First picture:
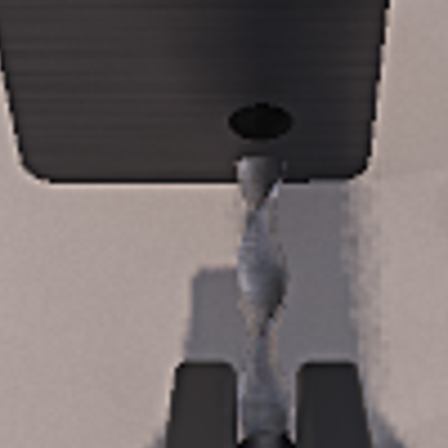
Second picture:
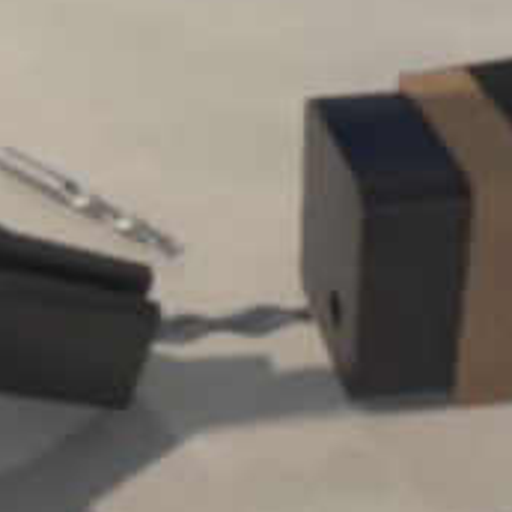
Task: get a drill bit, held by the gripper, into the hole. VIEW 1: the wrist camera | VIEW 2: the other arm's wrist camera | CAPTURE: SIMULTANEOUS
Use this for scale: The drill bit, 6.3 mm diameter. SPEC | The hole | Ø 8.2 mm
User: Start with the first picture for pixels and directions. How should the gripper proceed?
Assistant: Move the drill bit 1 mm to the near side. Then guide it straight in.
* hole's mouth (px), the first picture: (260, 122)
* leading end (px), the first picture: (261, 163)
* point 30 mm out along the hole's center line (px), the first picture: (264, 349)
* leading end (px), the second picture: (308, 314)
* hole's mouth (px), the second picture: (335, 308)
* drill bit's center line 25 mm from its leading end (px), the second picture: (184, 328)
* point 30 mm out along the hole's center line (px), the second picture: (186, 324)
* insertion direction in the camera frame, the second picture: [0.98, -0.08, 0.17]
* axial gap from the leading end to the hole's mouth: 5 mm
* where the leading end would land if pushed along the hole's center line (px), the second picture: (335, 312)
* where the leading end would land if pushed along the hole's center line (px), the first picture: (261, 126)
